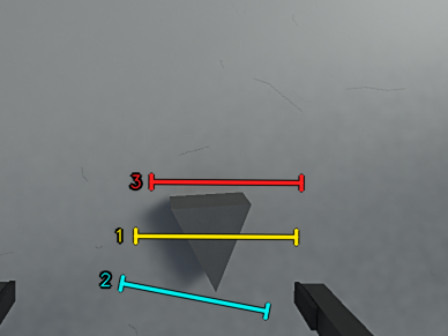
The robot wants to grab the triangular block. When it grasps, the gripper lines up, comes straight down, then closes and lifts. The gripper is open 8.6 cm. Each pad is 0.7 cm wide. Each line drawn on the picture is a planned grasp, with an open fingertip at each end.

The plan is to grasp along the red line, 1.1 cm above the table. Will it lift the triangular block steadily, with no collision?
No.
